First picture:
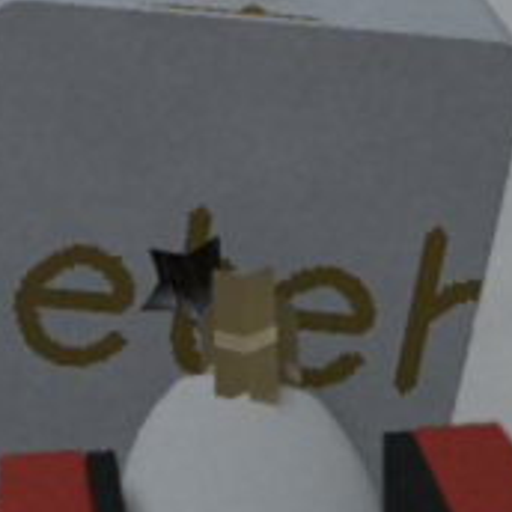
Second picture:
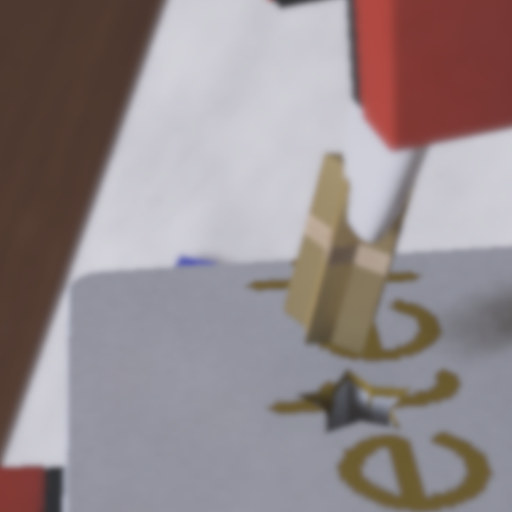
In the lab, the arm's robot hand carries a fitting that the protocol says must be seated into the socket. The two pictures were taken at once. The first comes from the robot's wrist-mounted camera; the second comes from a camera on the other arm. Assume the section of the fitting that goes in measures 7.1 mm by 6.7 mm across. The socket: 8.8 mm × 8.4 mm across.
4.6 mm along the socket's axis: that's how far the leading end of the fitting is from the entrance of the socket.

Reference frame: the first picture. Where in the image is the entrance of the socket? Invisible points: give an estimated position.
(192,283)
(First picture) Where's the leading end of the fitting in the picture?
(246,296)
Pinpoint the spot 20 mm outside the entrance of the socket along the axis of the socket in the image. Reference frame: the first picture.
(223,414)
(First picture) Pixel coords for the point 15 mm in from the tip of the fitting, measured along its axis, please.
(251,432)
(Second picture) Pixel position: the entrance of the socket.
(355,402)
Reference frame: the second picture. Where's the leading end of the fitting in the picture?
(329,327)
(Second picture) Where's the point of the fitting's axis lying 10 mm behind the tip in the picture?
(360,216)
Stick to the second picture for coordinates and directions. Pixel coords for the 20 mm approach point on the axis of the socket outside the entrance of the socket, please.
(358,163)
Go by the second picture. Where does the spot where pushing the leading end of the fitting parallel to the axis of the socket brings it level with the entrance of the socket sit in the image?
(329,378)
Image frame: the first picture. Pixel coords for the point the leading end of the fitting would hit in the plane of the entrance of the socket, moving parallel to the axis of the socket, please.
(238,269)
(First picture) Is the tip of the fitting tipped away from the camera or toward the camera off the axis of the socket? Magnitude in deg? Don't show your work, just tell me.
10° toward
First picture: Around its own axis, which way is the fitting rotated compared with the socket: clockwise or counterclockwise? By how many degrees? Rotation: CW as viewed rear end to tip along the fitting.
3° clockwise
